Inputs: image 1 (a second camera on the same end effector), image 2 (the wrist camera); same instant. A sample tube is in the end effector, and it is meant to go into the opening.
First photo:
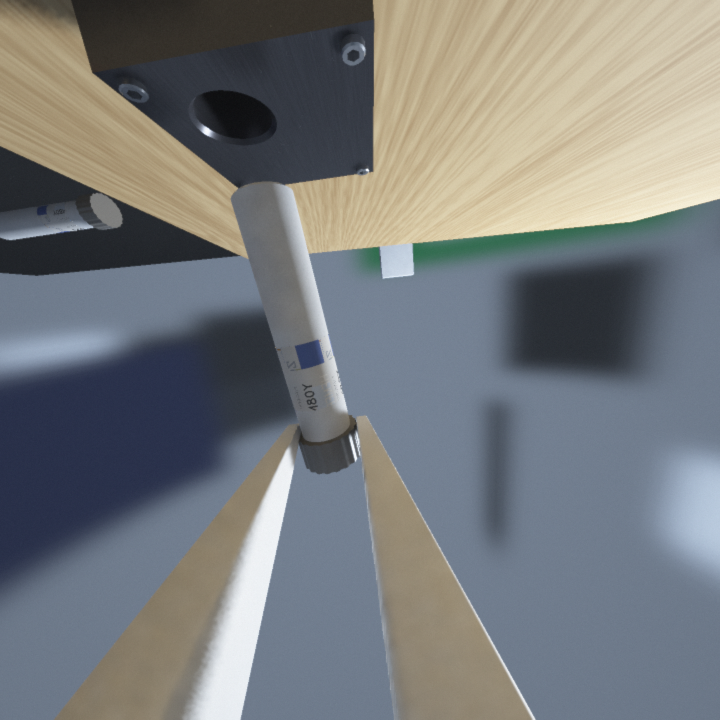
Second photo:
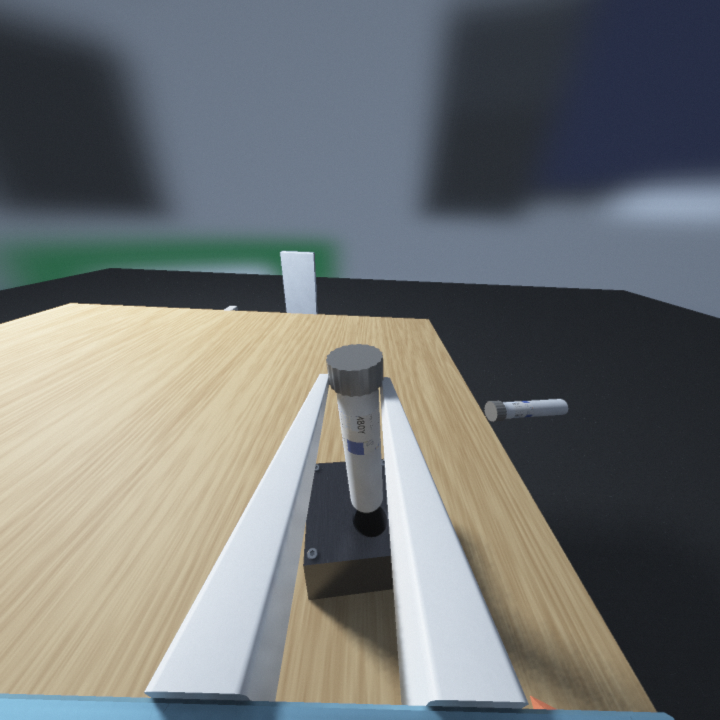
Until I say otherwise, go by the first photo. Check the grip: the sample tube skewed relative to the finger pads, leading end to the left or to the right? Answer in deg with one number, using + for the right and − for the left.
-7

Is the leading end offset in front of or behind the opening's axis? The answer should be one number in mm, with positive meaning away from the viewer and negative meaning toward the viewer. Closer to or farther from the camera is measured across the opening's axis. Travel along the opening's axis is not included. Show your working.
The first photo: leading end at (262, 194), opening at (235, 121)
The second photo: leading end at (366, 497), opening at (370, 518)
Let g be the gap along the axis, d the offset away from the first photo's camera, and s the offset to the right in the first photo
s ≈ 4.4 mm
In the first photo it looks 19.3 mm out along the axis: 0.87 g + 0.49 d - 0.01 s = 19.3
In the second photo it looks 11.9 mm out along the axis: 0.49 g + 0.87 d + 0.09 s = 11.9
Solving: g = 21.7 mm, d = 1.0 mm
=> 1.0

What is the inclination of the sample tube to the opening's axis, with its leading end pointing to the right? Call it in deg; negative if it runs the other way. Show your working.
Leading end at (262, 194)
50 mm back along its center line: (298, 327)
If it were straight, that would be at (286, 329)
The difference has a component of 12.8 px to the right
At about 2.47 px/mm, that's 12.8 / 2.47 = 5.2 mm
Its tail end leans asin(5.2 / 50) = 6° that way, so its leading end points to the left
=> -6

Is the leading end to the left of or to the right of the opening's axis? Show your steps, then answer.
Leading end at (262, 194), opening at (235, 121)
Gap along the axis ≈ 21.5 mm
Pushed straight in, it lands at (249, 125)
Its miss has a component of 13.9 px to the right
Scale that way ≈ 3.14 px/mm
Offset = 13.9 / 3.14 = 4.4 mm
=> Right
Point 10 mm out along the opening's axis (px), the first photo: (242, 156)
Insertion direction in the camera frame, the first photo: [-0.11, -0.96, -0.24]
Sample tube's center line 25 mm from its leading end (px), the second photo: (364, 473)
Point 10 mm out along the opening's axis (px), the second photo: (371, 510)
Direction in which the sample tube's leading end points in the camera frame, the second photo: [0.07, 0.87, 0.48]
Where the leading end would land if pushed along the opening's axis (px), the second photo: (365, 514)
